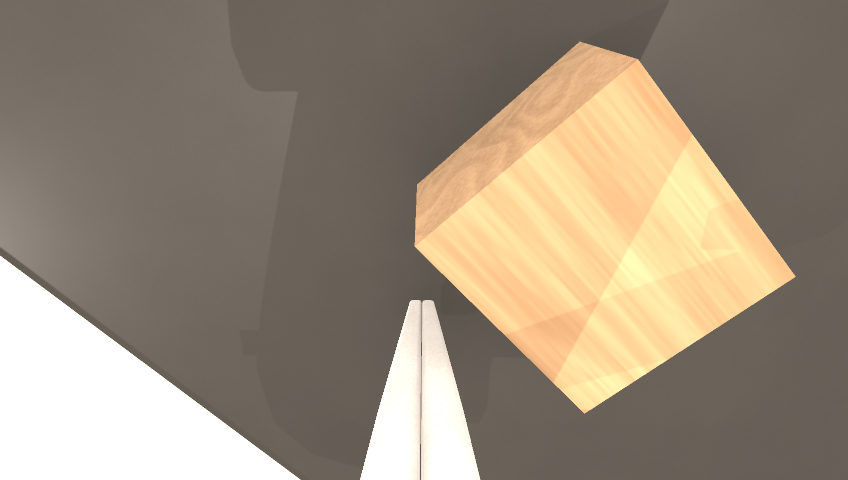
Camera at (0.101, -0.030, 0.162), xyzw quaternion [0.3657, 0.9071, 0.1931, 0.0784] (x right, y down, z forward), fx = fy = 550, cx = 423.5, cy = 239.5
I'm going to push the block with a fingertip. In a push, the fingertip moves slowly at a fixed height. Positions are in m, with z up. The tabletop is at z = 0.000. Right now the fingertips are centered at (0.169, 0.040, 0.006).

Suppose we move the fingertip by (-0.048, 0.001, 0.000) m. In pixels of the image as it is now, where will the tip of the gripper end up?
(536, 227)

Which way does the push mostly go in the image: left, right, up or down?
right

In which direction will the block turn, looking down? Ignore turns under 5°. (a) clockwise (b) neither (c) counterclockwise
b
